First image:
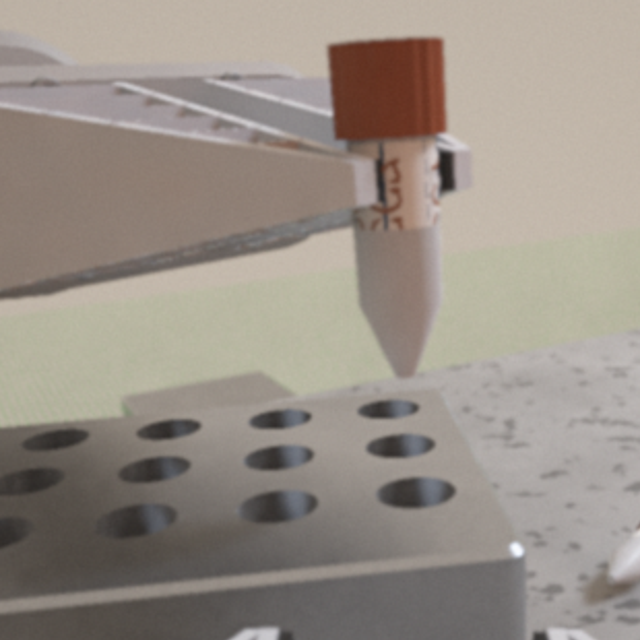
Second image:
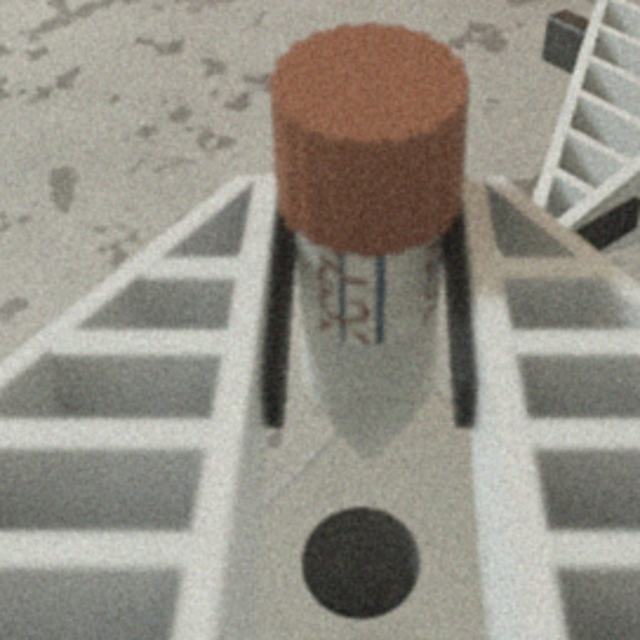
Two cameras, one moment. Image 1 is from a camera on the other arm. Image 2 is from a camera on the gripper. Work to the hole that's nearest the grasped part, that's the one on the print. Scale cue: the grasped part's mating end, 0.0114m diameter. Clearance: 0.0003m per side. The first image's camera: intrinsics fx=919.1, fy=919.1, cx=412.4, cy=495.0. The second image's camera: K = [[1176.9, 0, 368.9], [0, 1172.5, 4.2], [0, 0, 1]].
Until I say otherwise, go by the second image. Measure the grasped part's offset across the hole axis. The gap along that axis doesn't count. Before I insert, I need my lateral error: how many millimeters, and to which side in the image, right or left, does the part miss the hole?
1 mm, right
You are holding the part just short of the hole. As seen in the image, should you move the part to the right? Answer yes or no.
No
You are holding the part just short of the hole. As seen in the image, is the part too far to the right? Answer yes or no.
Yes
